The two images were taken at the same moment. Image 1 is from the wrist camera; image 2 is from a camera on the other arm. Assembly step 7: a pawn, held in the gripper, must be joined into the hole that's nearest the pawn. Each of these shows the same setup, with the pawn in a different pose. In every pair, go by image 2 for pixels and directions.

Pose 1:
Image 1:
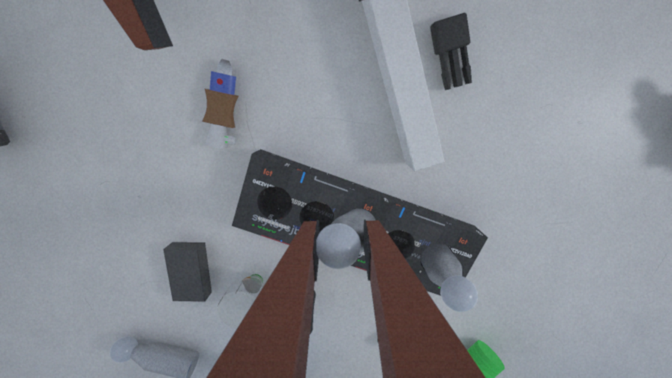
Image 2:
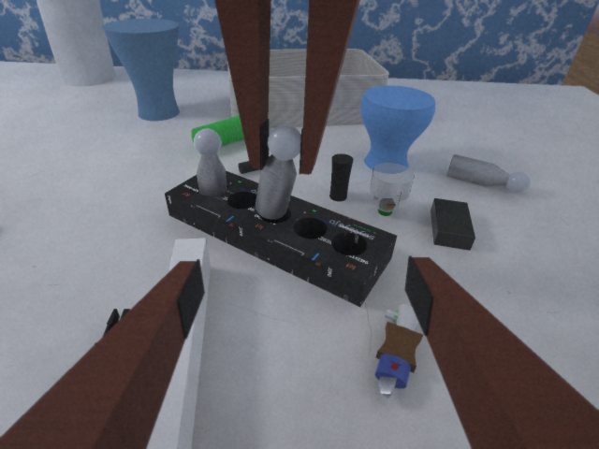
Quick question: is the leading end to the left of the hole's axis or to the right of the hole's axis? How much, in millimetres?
Left, 2.9 mm
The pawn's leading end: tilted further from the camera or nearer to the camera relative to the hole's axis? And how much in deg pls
Further, 17.0°
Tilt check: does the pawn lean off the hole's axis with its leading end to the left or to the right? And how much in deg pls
Left, 8.3°

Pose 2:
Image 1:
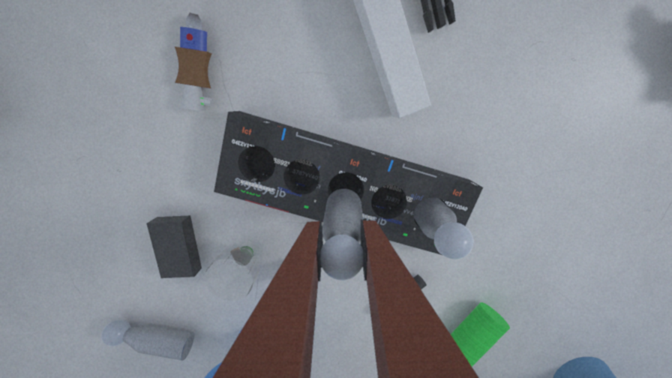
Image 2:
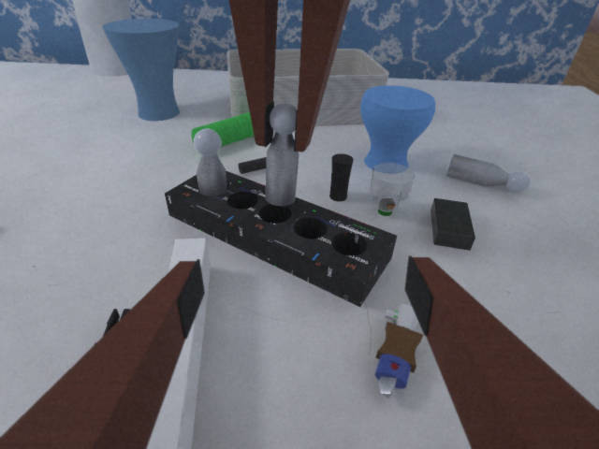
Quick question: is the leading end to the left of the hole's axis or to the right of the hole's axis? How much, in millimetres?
Right, 3.8 mm
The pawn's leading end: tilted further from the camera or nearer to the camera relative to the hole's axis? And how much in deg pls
Nearer, 2.9°
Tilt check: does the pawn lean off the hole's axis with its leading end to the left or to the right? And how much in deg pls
Left, 2.8°

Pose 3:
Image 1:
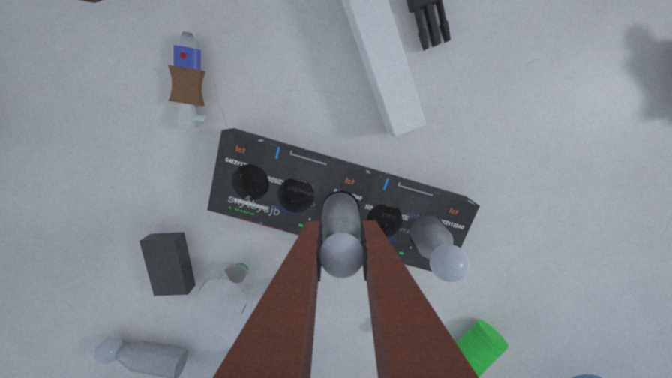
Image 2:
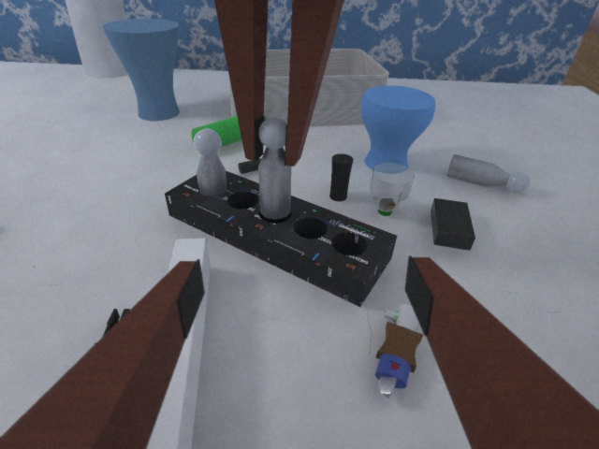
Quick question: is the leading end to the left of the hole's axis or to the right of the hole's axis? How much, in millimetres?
Right, 0.2 mm
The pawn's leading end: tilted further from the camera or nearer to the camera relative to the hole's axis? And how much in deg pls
Nearer, 0.6°
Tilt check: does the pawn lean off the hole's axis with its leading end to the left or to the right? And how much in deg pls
Right, 0.2°
